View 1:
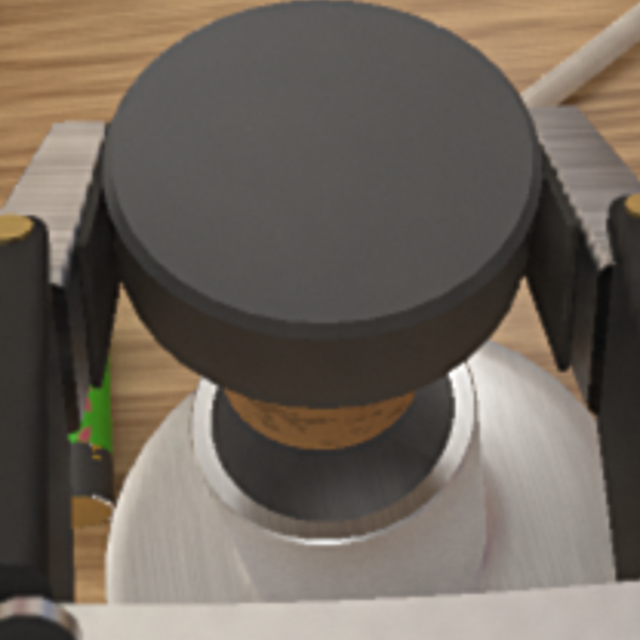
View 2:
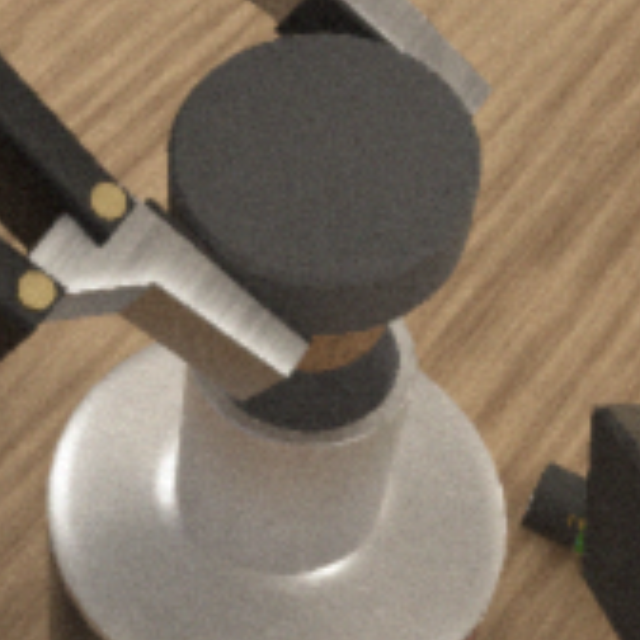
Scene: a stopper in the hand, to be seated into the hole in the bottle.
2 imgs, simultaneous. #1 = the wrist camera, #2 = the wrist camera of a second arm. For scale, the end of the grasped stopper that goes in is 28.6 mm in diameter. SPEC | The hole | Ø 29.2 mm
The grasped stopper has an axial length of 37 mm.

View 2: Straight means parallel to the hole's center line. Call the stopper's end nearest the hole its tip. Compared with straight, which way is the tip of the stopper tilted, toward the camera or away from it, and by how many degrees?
Away from the camera, 7.4°
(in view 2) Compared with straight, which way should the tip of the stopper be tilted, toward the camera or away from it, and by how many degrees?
Toward the camera, 7.4°
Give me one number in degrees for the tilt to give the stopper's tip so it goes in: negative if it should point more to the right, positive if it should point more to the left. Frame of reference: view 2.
+2.7°
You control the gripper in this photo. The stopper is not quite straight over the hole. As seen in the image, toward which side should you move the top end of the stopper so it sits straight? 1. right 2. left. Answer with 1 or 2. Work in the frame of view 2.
1
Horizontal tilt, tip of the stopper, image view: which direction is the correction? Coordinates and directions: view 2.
Left
